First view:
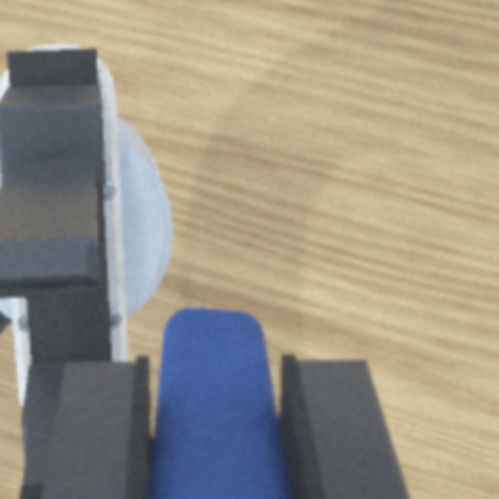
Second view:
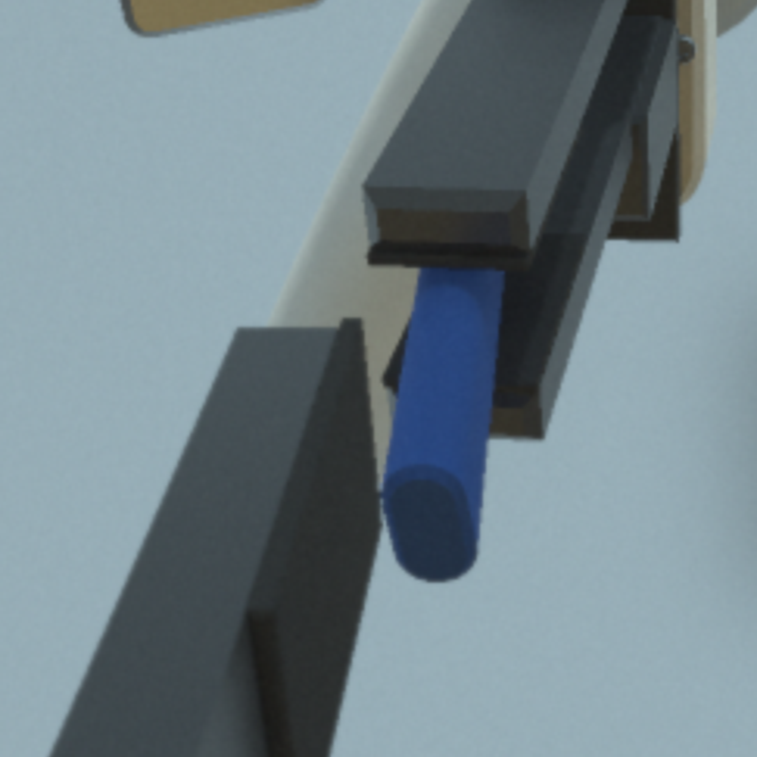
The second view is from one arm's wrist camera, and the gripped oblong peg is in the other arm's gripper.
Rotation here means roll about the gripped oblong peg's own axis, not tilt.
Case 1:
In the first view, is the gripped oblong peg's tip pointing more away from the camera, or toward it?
Away

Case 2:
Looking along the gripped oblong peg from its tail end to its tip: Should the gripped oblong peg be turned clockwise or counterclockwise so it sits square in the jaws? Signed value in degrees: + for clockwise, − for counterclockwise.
-5

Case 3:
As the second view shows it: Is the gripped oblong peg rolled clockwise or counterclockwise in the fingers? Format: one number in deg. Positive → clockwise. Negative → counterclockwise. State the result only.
-5

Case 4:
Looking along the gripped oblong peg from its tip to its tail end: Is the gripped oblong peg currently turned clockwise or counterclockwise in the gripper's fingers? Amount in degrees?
5 degrees counterclockwise
